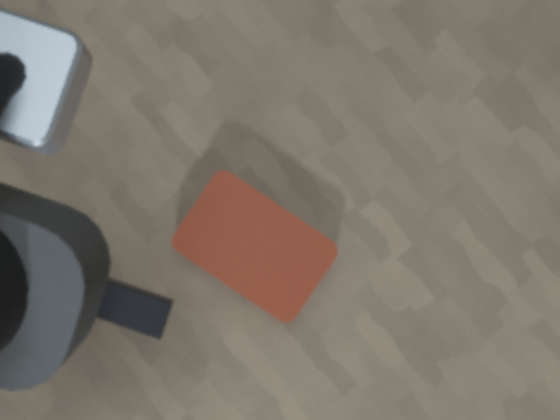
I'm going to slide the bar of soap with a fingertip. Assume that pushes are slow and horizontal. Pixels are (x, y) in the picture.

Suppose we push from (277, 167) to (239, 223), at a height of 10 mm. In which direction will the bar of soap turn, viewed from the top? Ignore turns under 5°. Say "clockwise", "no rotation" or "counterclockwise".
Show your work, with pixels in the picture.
In the picture, it goes mostly down.
The center of mass is at (254, 247).
The push's line passes left of the center of mass.
Pushing down, left of the center of mass, turns it counterclockwise.
Answer: counterclockwise
